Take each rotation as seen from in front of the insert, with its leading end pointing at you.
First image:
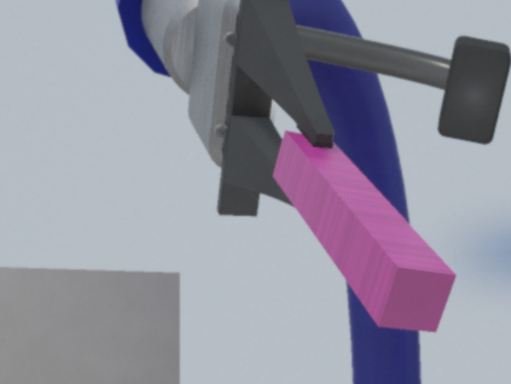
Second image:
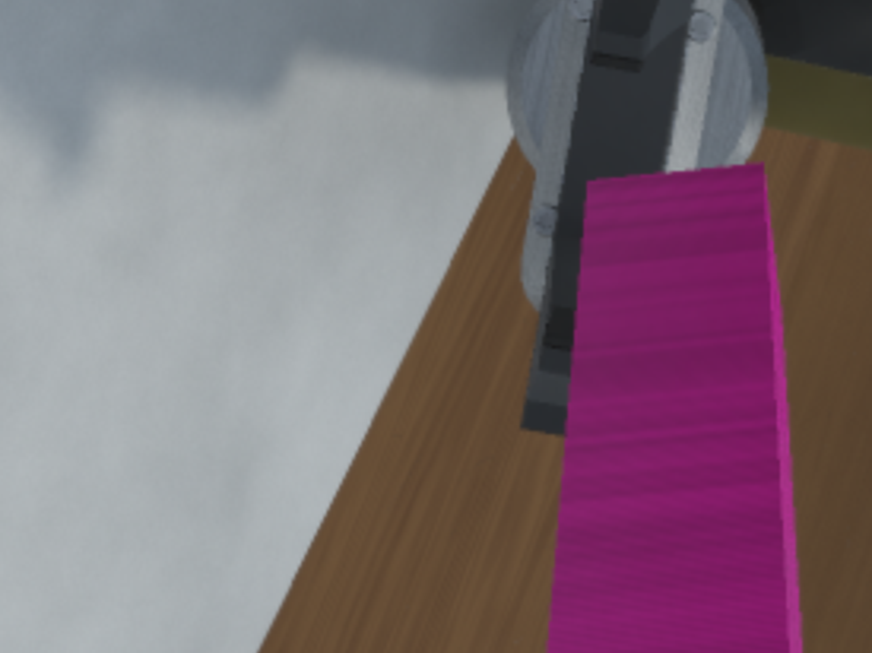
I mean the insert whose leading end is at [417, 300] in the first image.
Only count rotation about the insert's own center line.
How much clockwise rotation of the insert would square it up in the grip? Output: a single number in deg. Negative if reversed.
-7
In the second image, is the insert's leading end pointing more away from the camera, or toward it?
away
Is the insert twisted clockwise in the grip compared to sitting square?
yes
